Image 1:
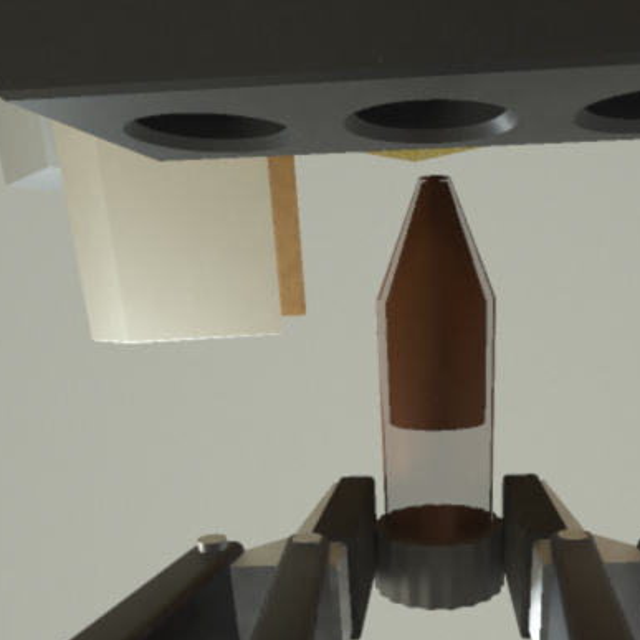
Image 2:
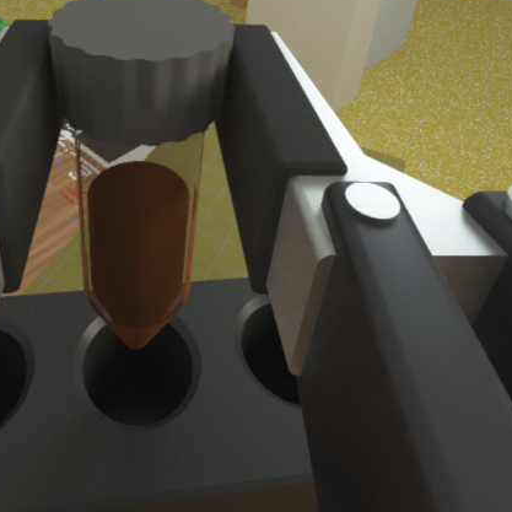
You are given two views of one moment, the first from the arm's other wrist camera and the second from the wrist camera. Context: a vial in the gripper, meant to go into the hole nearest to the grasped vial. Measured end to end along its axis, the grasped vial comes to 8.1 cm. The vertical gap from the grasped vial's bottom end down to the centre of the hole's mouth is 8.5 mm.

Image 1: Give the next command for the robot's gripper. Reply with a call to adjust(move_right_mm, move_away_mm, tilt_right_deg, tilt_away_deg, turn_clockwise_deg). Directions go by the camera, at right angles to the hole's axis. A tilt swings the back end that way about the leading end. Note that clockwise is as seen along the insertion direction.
adjust(-0.6, -0.1, 0, 0, 0)
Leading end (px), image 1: (434, 177)
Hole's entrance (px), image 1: (430, 124)
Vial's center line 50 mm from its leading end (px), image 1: (437, 445)
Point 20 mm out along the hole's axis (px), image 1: (432, 246)
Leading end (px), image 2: (135, 337)
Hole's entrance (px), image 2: (137, 359)
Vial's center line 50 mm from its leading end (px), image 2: (138, 173)
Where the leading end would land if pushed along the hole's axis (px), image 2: (135, 358)
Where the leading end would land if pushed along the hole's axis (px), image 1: (433, 124)
